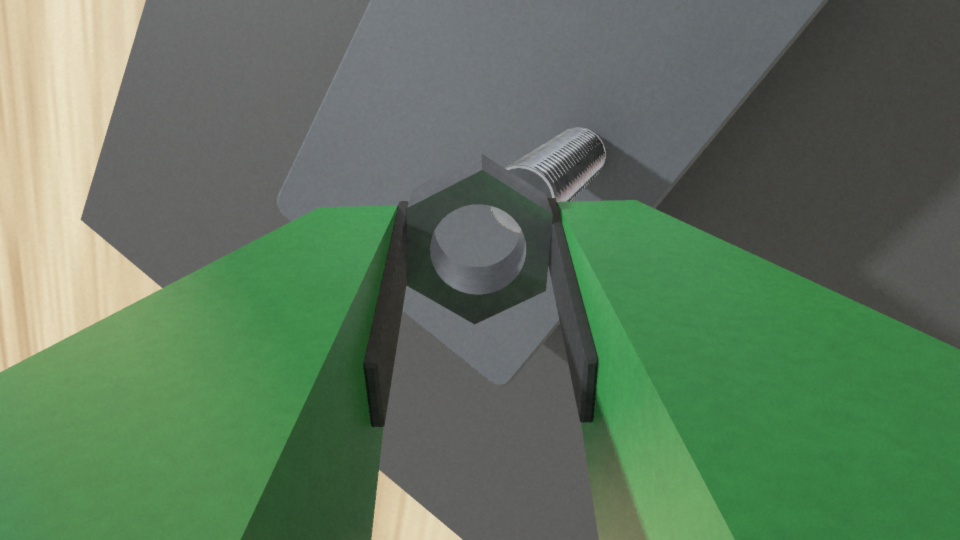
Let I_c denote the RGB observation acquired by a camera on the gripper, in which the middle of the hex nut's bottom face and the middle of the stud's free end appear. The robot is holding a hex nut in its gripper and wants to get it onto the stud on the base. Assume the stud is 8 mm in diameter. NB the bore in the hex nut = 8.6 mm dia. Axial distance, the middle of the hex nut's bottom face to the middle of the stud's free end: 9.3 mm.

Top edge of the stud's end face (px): (521, 166)

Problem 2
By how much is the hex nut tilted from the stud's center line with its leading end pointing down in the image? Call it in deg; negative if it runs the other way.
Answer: -1
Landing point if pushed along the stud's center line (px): (508, 203)
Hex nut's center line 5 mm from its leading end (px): (478, 243)
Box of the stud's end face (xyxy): [488, 166, 554, 234]
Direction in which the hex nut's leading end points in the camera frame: [-0.01, -0.37, 0.93]
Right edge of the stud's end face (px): (554, 204)
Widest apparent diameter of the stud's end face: 70 px
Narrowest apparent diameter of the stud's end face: 64 px
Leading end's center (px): (477, 226)

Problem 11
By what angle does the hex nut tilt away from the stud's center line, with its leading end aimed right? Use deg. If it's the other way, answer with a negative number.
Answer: -22
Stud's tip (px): (520, 200)

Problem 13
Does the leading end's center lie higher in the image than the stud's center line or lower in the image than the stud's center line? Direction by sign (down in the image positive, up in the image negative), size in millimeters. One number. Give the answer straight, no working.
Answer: 0.5
